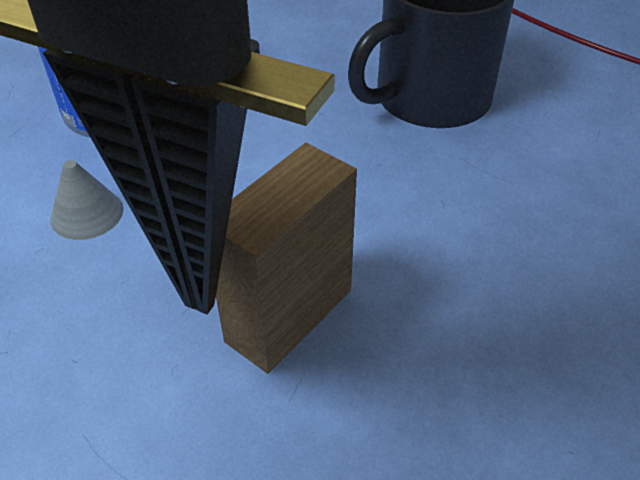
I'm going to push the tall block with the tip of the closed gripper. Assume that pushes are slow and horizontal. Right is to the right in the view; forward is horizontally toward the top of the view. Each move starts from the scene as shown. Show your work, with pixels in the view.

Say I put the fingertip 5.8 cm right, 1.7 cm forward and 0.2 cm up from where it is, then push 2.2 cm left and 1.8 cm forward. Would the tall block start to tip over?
Center of mass: [286, 260]
Path: [343, 268] to [290, 237]
The push is 5.9 cm up, and the edge of the base is 1.4 cm past the center of mass.
Tipping takes table friction over about 0.2, and most tables have more.
Answer: Yes.

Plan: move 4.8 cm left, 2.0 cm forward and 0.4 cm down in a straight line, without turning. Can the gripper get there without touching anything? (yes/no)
Path of the gripper's tip: [199, 305] to [94, 272]
Height above the table: 5.7 cm to 5.3 cm
Nothing is in the way.
Answer: yes

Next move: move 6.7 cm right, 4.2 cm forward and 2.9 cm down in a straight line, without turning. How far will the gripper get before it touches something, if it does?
Path of the gripper's tip: [199, 305] to [360, 272]
Height above the table: 5.7 cm to 2.8 cm
After 1.3 cm, a finger hits the tall block at [252, 252].
Answer: About 1.3 cm
